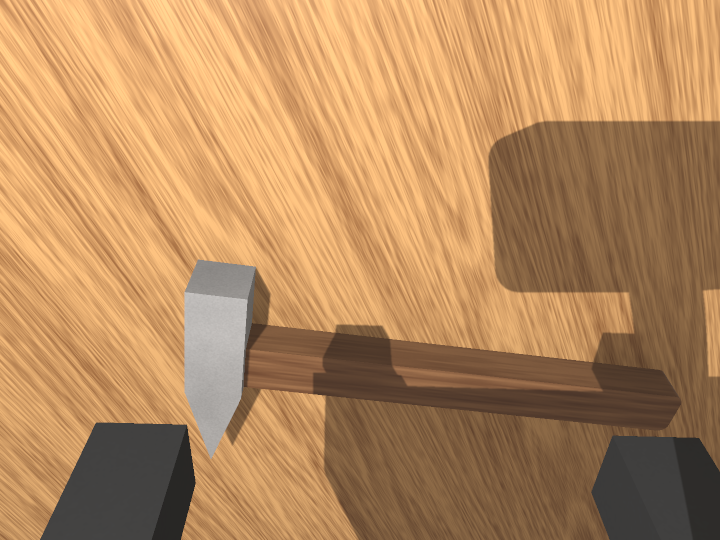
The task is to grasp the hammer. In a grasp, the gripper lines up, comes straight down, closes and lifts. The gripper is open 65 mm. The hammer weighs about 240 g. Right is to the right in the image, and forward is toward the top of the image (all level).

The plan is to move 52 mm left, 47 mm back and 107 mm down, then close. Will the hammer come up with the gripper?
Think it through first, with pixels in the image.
Open fingertips: (128, 305) and (317, 311)
Their height above the table: 15 mm
Way in: clear.
The fingers overlap it by 6 mm from their tips.
Width at the pads: 21 mm
Once gripped, the pads press on it head-on.
Weight: about 240 g
Center of mass: (250, 354), 26 mm horizontally from the middle of where it's gripped
The pads can hold that.
Answer: Yes

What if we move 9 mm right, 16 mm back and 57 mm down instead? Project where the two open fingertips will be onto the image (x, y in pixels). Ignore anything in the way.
(286, 317) and (544, 325)

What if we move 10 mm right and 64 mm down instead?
(290, 246) and (552, 256)

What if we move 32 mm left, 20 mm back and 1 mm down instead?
(29, 530) and (399, 537)

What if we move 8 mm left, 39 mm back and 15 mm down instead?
(195, 525) and (501, 531)

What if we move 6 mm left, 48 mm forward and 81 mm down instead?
(211, 25) and (497, 38)
